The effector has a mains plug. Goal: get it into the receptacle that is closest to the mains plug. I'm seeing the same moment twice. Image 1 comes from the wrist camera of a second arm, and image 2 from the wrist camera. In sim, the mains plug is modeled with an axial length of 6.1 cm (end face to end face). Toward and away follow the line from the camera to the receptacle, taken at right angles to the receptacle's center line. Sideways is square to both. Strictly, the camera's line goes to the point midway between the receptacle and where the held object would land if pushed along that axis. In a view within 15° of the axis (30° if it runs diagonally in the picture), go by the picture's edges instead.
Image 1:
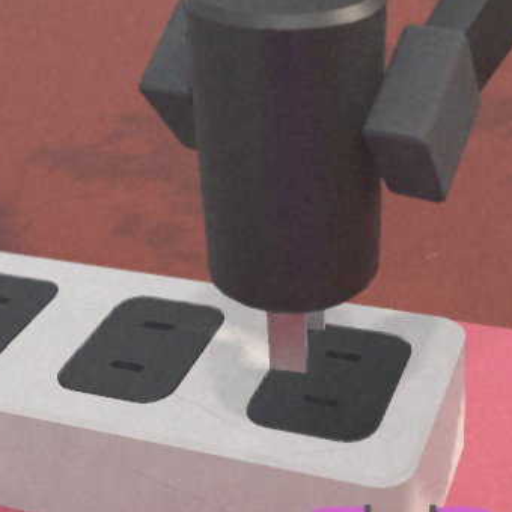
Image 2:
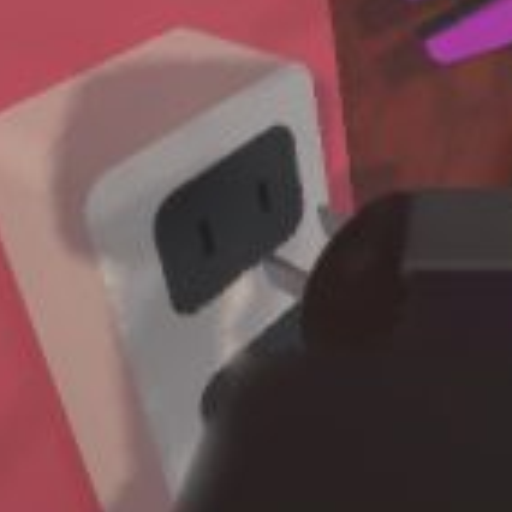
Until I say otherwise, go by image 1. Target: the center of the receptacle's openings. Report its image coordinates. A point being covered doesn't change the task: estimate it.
[331, 377]
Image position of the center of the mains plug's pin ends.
[298, 348]
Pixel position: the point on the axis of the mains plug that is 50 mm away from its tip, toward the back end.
[289, 66]
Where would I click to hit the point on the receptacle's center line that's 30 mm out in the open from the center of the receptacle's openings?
[317, 237]
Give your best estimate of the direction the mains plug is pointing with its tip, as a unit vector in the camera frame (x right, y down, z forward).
[-0.01, 0.82, 0.57]
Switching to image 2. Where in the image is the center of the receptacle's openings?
[236, 217]
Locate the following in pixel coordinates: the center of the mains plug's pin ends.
[295, 242]
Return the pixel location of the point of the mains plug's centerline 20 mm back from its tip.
[383, 285]
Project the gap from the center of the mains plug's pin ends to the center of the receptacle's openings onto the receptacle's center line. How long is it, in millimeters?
9.1 mm
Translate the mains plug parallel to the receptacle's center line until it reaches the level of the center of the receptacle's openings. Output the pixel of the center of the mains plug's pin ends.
[256, 224]
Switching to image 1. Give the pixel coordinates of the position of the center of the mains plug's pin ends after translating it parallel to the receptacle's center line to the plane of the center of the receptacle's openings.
[303, 387]
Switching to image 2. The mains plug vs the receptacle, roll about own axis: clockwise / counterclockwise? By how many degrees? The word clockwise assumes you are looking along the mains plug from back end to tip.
counterclockwise, 6.6°
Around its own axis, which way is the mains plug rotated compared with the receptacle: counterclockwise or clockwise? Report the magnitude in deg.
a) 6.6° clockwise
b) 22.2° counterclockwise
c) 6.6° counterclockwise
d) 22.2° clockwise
c
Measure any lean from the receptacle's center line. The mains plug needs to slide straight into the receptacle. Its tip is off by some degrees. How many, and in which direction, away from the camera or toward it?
4.8 degrees, away from the camera.
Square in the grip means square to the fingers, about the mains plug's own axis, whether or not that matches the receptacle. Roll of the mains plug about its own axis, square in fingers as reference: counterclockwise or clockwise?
counterclockwise
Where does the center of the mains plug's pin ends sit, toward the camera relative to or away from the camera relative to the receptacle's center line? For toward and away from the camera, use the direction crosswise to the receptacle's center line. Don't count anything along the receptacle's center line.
away
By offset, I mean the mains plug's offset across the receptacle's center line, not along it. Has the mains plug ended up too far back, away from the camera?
Yes
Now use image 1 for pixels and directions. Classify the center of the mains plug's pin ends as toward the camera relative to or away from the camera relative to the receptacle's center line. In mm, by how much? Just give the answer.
toward, 1.7 mm
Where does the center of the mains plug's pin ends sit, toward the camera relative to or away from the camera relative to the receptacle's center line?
toward
